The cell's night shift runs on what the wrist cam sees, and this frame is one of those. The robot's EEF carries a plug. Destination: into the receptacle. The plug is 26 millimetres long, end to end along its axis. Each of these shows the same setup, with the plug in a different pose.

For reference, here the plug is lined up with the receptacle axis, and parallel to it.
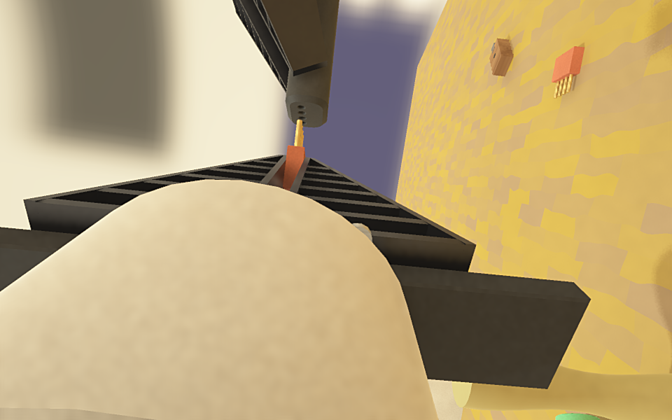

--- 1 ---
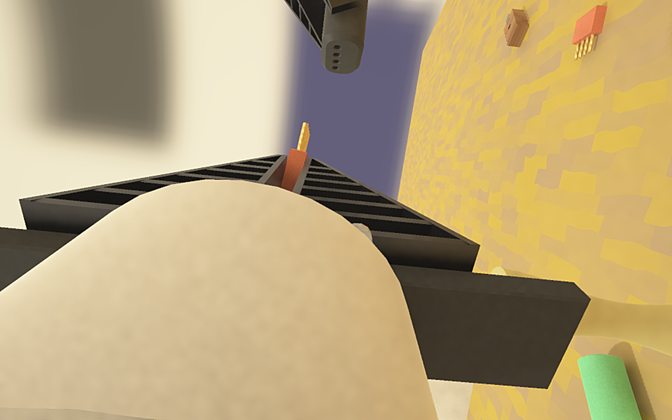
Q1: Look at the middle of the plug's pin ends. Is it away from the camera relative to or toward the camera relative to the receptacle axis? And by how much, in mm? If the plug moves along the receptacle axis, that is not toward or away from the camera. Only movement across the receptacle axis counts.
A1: toward, 0.4 mm

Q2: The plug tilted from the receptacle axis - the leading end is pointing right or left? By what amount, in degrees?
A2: right, 7.3°

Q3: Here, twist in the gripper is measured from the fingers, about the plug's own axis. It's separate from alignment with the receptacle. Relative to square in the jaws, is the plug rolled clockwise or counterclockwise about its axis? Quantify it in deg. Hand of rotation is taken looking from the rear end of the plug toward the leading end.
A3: counterclockwise, 0.3°

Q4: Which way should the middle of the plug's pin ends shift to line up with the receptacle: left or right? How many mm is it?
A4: right, 8.6 mm
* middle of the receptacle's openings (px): [336, 58]
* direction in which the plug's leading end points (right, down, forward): [0.23, -0.97, 0.03]

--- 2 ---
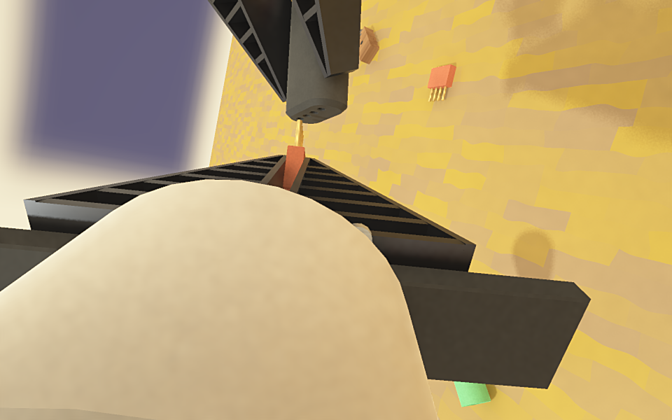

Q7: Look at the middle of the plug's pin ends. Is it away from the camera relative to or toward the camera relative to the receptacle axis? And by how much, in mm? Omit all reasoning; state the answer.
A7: away, 6.2 mm

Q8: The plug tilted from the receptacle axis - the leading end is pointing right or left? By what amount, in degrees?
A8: right, 3.1°

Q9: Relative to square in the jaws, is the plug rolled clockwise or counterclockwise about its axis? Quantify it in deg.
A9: 0.0°

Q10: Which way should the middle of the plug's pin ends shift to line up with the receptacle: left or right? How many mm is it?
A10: right, 3.4 mm
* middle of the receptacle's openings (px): [310, 114]
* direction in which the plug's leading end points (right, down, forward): [0.09, -0.98, 0.15]

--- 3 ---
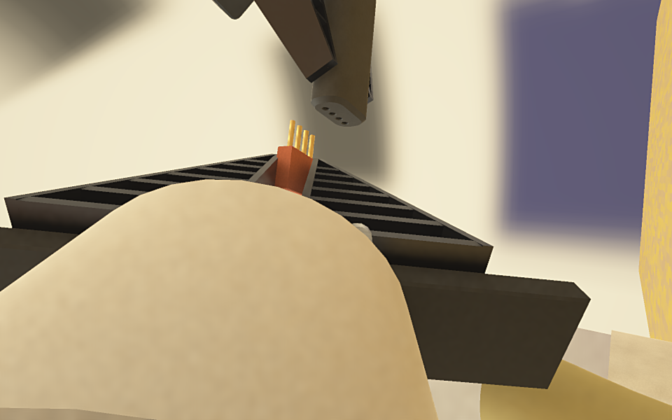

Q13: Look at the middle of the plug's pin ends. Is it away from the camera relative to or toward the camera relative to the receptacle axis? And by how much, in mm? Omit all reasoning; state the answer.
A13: toward, 7.1 mm

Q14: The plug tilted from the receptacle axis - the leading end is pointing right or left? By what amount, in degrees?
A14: 0.0°

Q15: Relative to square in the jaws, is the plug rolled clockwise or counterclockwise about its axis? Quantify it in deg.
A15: counterclockwise, 28.3°

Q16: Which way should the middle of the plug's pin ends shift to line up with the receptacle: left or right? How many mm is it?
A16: right, 12.5 mm
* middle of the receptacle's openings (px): [335, 116]
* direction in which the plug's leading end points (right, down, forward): [0.09, -0.98, 0.15]

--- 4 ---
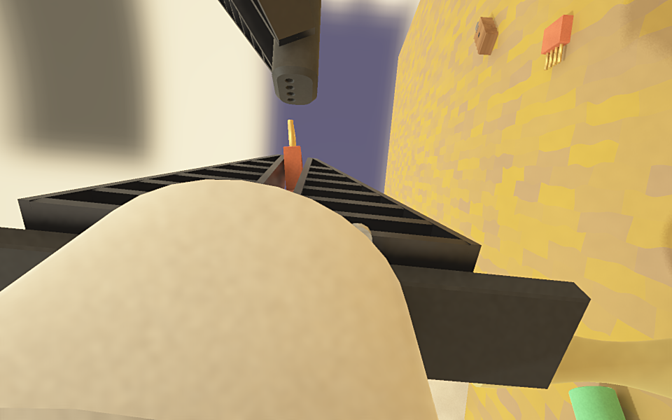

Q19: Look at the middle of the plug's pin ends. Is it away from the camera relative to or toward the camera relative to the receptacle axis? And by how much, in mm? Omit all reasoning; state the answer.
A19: away, 9.5 mm

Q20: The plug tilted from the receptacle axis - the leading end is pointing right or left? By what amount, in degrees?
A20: left, 6.6°

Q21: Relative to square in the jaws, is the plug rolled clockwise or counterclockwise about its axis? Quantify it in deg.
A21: clockwise, 0.1°

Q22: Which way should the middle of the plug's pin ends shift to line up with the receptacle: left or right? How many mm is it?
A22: left, 1.2 mm
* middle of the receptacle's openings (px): [290, 91]
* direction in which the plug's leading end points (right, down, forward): [-0.08, -0.99, 0.12]
